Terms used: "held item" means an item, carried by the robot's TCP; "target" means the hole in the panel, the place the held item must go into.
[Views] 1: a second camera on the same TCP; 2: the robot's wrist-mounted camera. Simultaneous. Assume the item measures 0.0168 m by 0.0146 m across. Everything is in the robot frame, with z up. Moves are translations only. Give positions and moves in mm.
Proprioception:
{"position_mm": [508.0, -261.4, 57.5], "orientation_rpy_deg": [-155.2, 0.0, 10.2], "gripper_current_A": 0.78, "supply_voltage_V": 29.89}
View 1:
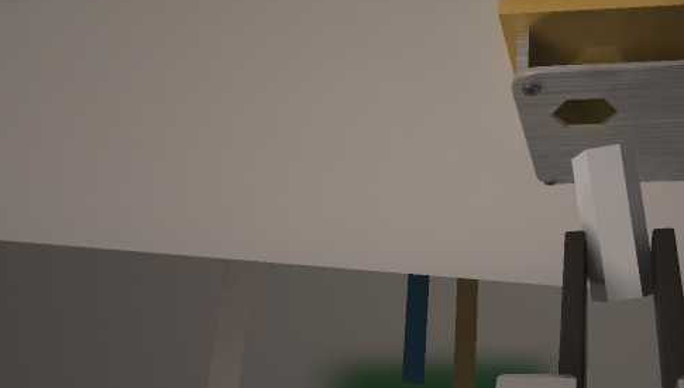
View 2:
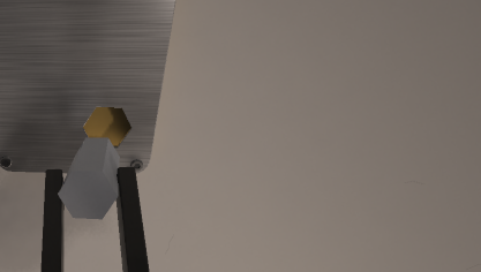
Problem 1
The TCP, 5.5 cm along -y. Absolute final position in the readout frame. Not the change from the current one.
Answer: [508.0, -316.4, 57.5]
